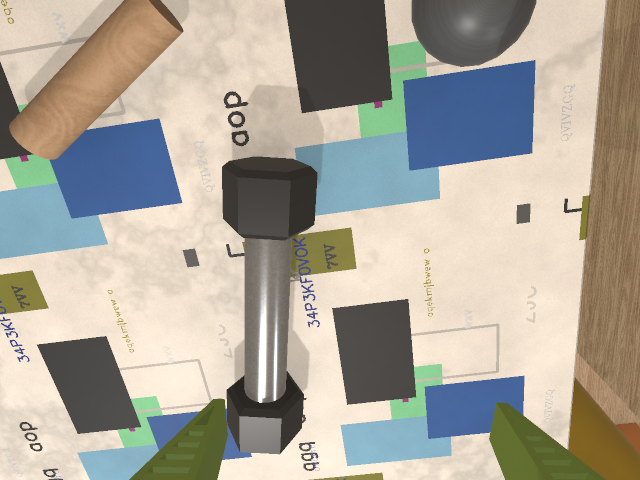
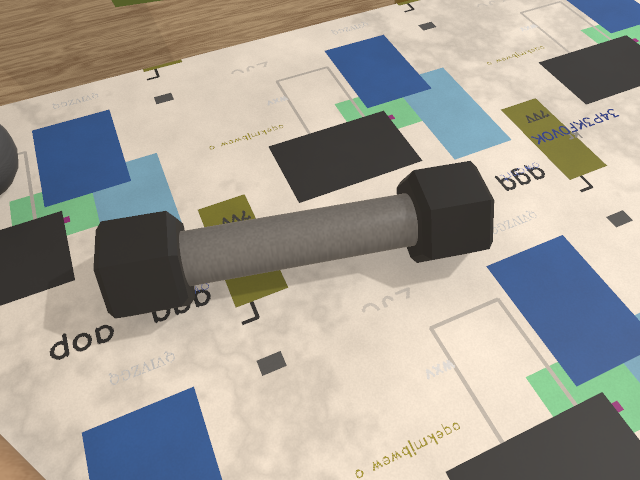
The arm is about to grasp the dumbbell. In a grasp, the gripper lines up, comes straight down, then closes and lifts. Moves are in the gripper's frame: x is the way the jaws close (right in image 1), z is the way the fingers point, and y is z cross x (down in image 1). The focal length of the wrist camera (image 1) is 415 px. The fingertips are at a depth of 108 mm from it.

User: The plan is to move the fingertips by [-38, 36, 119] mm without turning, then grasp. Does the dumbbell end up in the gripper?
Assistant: Yes

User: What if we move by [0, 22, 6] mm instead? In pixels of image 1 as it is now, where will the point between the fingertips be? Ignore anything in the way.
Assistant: [354, 463]

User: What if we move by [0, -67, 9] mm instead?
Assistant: [368, 152]

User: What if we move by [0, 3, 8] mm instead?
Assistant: [356, 406]

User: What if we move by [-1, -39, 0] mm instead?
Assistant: [364, 282]

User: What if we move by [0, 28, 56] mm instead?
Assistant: [345, 368]

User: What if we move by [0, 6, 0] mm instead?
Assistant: [358, 437]
